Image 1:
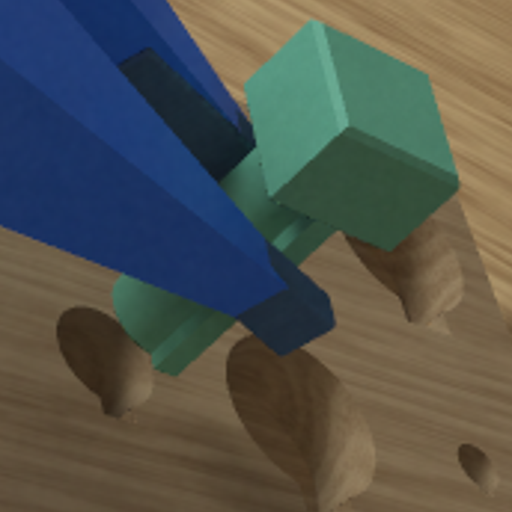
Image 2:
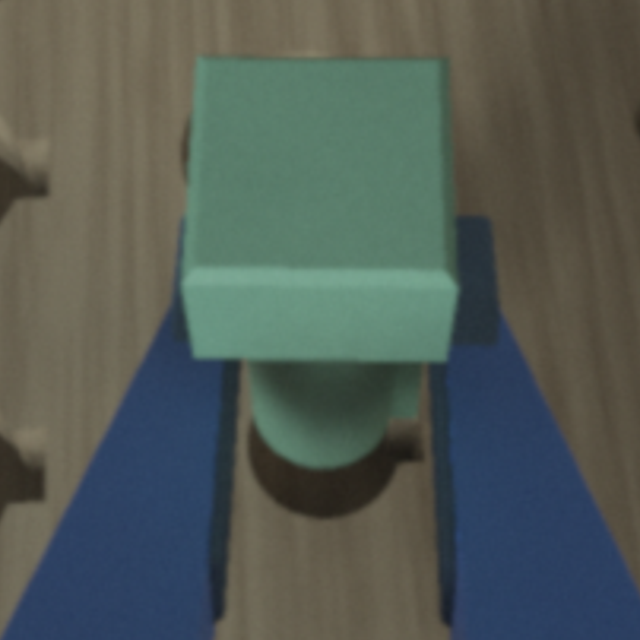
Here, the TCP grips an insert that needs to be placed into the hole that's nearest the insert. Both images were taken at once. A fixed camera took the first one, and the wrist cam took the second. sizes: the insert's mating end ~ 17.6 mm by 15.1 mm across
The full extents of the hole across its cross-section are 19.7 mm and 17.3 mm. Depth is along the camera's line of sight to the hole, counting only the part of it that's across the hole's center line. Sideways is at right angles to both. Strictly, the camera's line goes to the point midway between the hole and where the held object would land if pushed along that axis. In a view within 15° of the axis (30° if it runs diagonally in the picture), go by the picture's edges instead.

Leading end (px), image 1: x=150, y=321
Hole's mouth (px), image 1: x=105, y=356
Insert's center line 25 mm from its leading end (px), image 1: x=262, y=218
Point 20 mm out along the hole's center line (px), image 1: x=191, y=275
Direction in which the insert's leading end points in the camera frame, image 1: [-0.61, 0.63, 0.48]
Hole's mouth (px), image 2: x=323, y=443
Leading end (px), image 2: x=322, y=402
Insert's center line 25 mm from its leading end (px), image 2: x=321, y=303
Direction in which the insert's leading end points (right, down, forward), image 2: [0.02, 0.54, 0.84]
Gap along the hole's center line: 9.2 mm
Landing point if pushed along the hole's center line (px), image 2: x=322, y=432
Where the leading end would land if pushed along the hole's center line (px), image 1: x=111, y=358
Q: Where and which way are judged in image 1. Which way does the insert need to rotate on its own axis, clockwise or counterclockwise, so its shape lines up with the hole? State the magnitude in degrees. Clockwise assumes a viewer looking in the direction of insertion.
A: Counterclockwise, 5 deg
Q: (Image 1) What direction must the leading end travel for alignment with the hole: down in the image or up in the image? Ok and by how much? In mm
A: Up, 0.9 mm
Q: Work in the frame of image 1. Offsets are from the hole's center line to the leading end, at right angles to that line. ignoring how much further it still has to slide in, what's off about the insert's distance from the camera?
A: it's too far
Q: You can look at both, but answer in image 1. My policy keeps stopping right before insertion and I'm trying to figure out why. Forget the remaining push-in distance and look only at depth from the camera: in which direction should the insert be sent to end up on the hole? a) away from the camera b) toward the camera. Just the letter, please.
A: b
